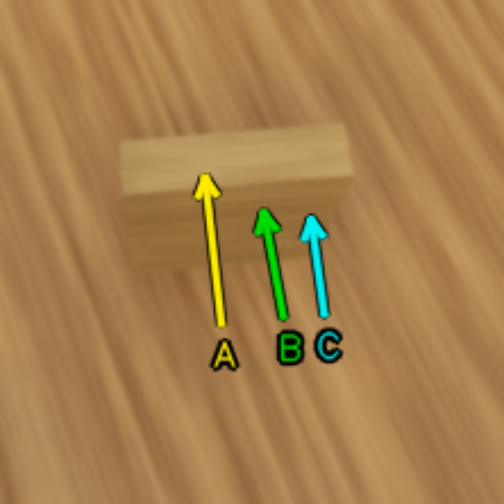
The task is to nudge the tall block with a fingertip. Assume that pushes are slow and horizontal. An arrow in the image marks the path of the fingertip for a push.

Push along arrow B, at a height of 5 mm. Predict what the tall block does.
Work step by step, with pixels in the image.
The push goes from (283, 317) to (263, 212).
In the image, it goes mostly up.
The center of mass is at (227, 206). Projected to the push's height, it's at (221, 240).
The push's line passes right of the center of mass.
Pushing up, right of the center of mass, turns it counterclockwise.
Answer: It slides, and turns counterclockwise by about 30° (seen from above).
